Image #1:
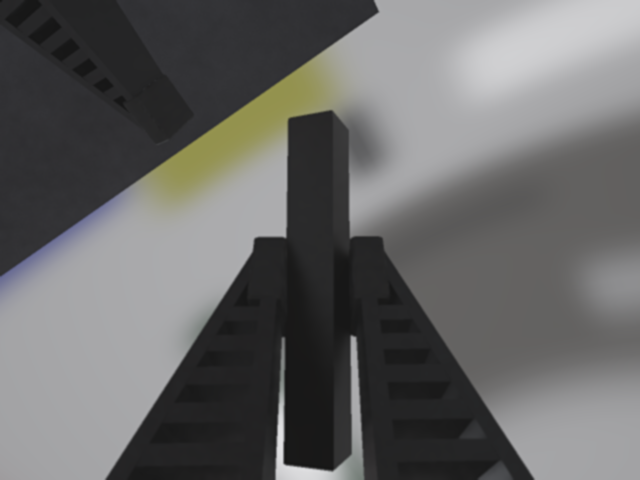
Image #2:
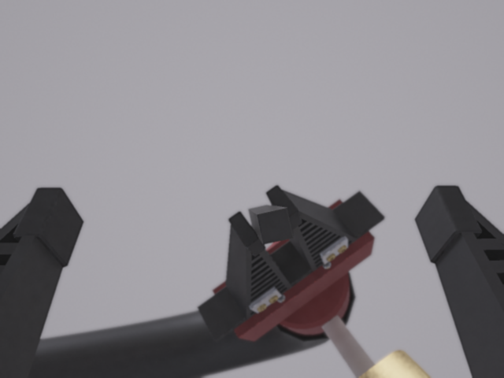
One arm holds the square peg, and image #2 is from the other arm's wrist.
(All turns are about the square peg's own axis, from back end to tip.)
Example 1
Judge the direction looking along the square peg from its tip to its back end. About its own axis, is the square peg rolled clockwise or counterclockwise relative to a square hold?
clockwise
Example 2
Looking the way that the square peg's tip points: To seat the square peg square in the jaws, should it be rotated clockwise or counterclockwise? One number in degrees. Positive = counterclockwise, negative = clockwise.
-23
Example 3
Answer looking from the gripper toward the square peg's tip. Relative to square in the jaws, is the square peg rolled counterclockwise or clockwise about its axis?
counterclockwise
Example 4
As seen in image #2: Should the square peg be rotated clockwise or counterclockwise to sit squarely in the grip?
counterclockwise
